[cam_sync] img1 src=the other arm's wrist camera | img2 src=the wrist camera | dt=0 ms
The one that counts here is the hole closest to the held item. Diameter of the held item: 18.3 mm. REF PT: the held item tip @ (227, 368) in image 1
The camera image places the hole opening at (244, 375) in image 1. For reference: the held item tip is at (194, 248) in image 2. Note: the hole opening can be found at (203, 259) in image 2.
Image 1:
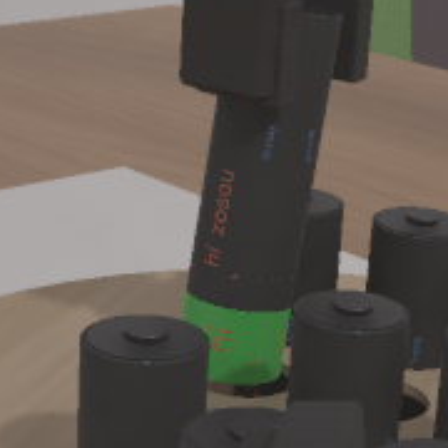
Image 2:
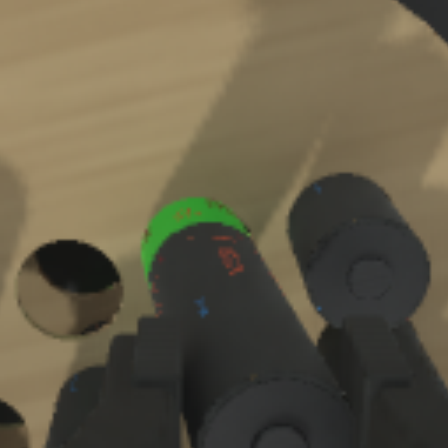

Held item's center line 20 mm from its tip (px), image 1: (245, 260)
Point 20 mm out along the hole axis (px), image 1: (251, 270)
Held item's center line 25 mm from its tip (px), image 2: (218, 304)
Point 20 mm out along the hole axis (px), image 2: (206, 300)
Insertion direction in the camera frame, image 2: [0.00, -0.32, 0.95]
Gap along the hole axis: 1 mm
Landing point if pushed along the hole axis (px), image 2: (194, 245)
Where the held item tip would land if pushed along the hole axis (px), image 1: (226, 374)
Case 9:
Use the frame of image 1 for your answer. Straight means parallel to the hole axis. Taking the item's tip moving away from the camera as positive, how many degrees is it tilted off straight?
-6°
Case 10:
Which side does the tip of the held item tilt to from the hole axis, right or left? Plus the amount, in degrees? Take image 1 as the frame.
6° left
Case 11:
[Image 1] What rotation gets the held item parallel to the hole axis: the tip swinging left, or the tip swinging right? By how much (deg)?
6° right
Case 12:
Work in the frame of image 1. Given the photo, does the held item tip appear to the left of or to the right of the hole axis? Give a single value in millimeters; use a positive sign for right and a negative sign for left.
-3
